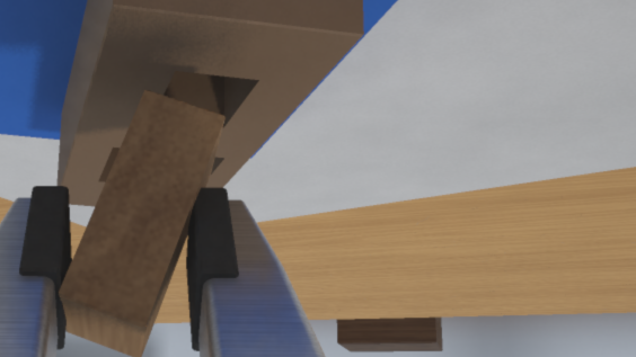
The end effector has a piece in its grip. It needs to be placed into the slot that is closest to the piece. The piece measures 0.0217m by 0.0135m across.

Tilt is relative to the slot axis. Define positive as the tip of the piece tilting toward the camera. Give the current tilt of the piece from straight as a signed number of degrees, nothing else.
-8
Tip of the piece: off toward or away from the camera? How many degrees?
Away, 8°
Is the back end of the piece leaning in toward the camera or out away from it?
toward
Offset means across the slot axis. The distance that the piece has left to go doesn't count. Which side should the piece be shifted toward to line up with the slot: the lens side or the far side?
the far side
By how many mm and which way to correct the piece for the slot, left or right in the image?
3.5 mm right
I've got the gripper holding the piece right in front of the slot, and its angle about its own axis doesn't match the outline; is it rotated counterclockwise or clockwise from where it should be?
It's rotated 10° counterclockwise from where it should be.
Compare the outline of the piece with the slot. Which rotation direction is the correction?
Clockwise
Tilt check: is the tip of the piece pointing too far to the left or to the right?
right
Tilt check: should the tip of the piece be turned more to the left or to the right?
left
